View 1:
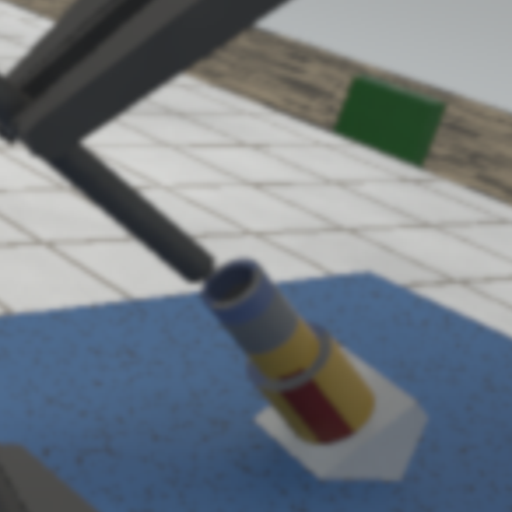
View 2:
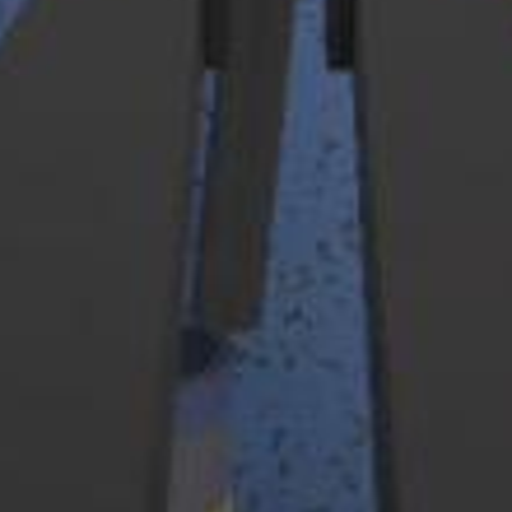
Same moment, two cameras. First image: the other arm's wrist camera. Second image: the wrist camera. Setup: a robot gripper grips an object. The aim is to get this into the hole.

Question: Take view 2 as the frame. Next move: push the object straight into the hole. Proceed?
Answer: No. Swing the object's rear end 6° to the left and 7° nearer to the camera, pivoting on its tip. Move the object 4.5 mm to the left and 0.9 mm nearer to the camera. Then guide it straight in.
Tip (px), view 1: (200, 269)
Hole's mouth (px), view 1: (230, 283)
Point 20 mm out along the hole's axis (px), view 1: (166, 201)
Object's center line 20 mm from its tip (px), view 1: (116, 198)
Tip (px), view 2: (225, 315)
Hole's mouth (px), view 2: (169, 351)
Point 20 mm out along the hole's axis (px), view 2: (167, 121)
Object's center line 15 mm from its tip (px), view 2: (245, 133)
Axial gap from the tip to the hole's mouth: 2.5 mm
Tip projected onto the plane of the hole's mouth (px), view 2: (225, 342)
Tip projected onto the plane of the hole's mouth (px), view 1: (208, 279)

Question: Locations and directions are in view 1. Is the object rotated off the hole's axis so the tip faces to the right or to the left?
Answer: Right

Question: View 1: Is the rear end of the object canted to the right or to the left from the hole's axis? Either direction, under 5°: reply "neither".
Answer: Left
